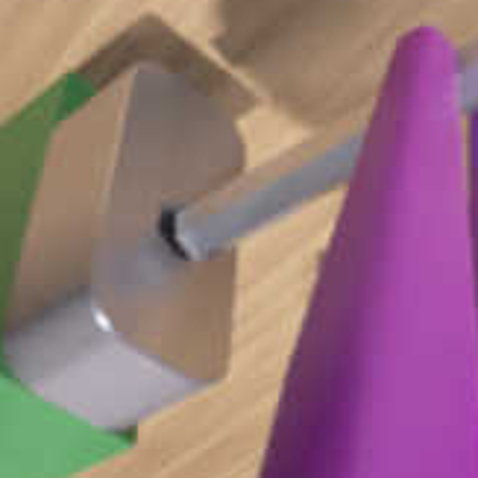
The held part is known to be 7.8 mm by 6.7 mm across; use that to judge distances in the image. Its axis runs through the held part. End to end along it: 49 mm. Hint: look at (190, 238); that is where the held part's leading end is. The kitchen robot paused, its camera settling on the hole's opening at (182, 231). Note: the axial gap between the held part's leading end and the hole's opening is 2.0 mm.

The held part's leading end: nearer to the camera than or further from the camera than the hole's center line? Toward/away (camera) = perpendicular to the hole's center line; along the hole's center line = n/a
nearer

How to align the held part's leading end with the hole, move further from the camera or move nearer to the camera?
further
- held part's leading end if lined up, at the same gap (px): (192, 225)
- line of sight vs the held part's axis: 61°
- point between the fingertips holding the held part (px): (461, 70)

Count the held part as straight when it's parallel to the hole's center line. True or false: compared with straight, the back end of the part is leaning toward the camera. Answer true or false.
false

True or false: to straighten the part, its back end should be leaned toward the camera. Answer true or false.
true
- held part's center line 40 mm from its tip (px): (447, 90)

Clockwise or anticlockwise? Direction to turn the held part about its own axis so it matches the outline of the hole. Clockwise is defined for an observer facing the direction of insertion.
clockwise
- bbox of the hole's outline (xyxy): [161, 206, 203, 255]
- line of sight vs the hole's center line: 52°
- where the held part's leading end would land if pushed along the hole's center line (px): (180, 244)
